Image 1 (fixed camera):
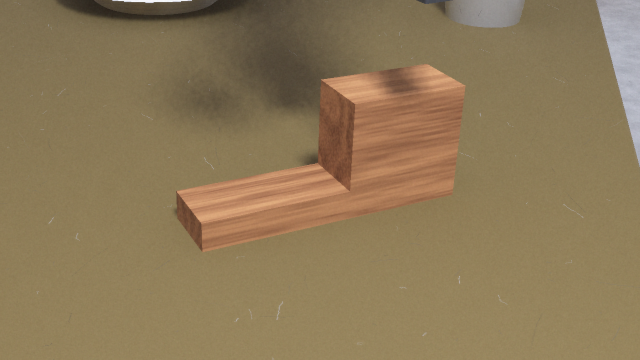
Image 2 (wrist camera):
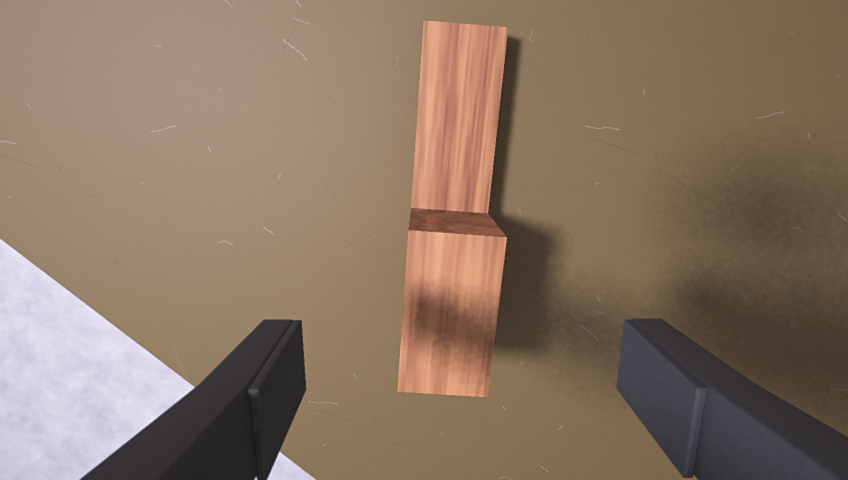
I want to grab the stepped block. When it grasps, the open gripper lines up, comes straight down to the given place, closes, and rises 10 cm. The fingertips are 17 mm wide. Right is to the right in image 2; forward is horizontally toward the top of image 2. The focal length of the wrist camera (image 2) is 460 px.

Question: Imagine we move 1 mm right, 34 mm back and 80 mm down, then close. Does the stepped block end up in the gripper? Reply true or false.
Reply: true

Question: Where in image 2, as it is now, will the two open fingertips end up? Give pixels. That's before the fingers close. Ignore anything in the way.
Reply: (360, 336) and (532, 335)

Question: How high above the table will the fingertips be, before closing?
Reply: 29 mm

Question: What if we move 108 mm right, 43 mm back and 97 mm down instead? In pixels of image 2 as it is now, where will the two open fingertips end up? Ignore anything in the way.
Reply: (599, 337) and (755, 337)

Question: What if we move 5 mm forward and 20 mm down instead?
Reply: (321, 302) and (590, 301)

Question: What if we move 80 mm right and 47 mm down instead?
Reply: (586, 283) and (802, 282)

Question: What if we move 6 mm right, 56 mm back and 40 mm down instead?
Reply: (362, 450) and (572, 449)
